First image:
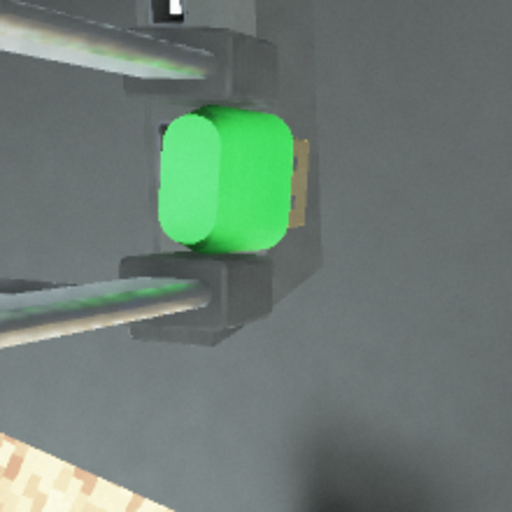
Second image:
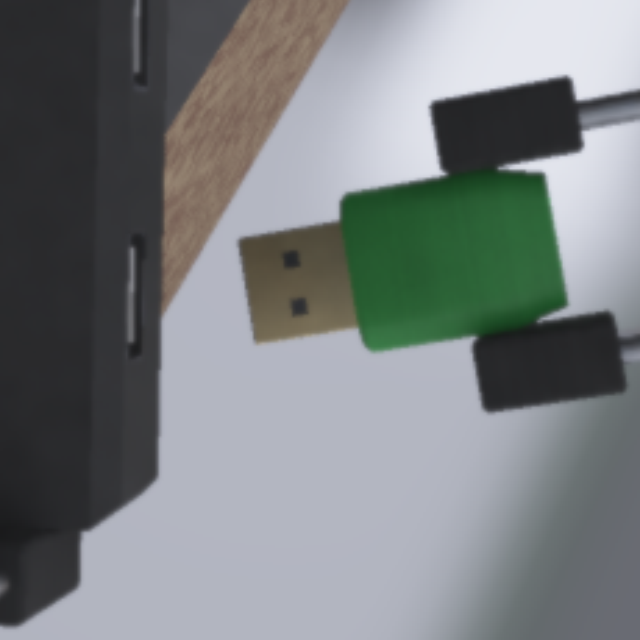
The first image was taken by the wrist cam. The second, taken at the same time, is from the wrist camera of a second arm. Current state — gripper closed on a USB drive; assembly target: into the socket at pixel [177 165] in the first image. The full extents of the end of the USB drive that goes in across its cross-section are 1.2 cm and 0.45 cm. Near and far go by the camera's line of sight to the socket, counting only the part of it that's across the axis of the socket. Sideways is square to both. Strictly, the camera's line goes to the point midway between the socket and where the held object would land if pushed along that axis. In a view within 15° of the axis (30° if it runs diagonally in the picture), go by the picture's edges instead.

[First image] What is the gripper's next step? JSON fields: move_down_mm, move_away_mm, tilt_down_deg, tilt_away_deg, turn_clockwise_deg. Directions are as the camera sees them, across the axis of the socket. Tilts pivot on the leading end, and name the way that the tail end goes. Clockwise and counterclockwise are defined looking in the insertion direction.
{"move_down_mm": -9.3, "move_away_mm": 18.4, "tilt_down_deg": 10, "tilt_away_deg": 5, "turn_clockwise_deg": -2}

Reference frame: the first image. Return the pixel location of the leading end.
(292, 182)

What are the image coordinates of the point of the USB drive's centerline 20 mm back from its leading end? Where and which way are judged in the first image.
(237, 180)

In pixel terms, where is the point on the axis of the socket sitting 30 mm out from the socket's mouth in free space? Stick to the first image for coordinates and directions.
(78, 207)

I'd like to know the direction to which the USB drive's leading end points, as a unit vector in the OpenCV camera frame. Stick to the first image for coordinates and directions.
[0.22, -0.03, 0.97]

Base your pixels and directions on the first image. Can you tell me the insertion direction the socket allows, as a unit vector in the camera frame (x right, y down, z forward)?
[0.22, -0.23, 0.95]

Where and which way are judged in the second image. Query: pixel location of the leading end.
(249, 291)

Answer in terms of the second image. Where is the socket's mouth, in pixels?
(136, 295)

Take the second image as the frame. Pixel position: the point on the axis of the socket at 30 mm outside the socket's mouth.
(437, 306)

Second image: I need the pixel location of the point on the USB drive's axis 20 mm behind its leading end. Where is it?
(425, 261)

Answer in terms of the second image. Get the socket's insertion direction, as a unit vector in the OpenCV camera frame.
[-0.98, -0.03, 0.18]

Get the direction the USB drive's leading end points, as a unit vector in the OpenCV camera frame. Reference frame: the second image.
[-0.97, 0.17, 0.18]

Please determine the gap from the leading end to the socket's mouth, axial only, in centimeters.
0.73

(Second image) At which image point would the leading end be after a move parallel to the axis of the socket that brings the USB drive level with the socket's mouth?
(186, 289)

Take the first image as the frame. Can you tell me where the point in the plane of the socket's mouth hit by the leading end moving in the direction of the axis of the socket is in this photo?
(309, 172)

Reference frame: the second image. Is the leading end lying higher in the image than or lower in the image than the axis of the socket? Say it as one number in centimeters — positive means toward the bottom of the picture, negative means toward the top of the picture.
-0.09

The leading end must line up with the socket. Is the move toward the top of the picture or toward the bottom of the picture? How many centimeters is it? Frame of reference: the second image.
0.09 cm down
